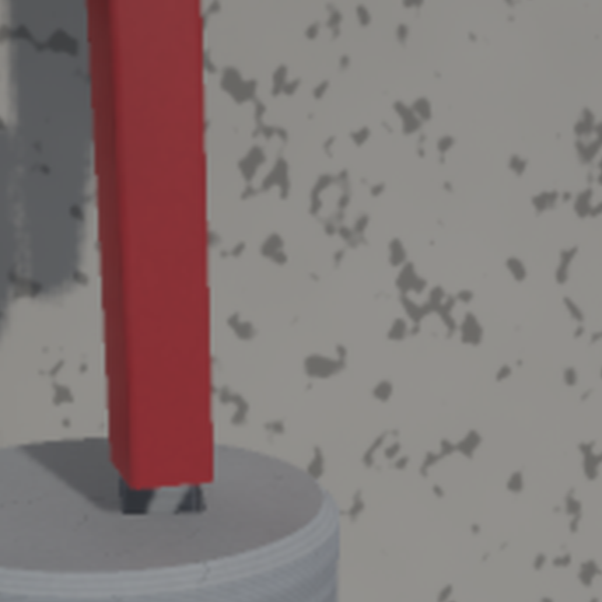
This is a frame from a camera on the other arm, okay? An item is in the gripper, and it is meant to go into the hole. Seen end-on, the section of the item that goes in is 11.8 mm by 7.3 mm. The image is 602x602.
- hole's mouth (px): (161, 493)
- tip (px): (160, 469)
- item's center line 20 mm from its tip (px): (151, 235)
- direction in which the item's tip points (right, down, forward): [0.04, 0.94, 0.33]
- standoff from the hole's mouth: 3.7 mm
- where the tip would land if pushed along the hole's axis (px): (161, 510)
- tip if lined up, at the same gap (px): (160, 454)
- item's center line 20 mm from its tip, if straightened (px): (155, 236)

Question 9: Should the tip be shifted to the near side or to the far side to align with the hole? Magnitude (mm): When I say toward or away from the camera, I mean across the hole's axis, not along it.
5.0 mm to the far side

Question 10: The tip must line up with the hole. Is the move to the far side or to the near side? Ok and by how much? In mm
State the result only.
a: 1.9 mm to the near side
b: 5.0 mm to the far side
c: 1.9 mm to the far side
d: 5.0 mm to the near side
b

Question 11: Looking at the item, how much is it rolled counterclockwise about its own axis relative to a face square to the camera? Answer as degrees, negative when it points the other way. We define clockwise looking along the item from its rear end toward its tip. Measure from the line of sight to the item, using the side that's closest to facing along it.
11

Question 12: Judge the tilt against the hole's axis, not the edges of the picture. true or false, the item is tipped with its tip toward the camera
true

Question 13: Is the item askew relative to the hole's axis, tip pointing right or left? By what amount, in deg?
1° right

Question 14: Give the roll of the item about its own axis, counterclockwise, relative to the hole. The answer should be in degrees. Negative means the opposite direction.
9
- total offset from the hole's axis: 5.0 mm
